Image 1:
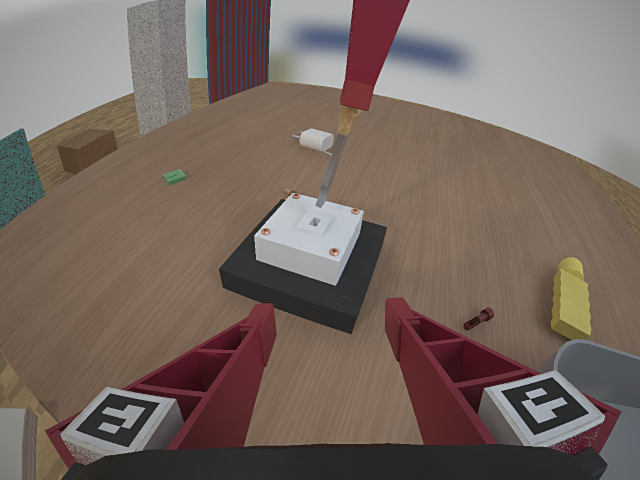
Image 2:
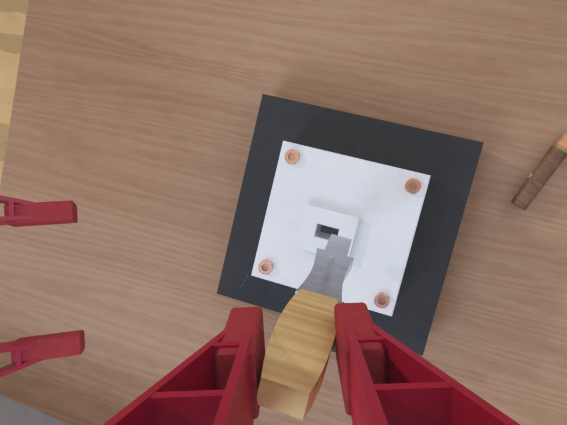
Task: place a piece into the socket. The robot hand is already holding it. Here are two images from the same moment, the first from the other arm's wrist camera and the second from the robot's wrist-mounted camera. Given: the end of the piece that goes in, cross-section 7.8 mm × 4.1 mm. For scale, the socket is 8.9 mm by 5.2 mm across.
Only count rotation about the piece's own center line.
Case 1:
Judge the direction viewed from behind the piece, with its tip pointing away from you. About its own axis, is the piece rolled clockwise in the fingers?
Yes

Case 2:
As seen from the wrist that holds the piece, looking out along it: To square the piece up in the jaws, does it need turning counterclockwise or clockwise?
Counterclockwise

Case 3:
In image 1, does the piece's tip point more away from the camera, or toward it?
Away
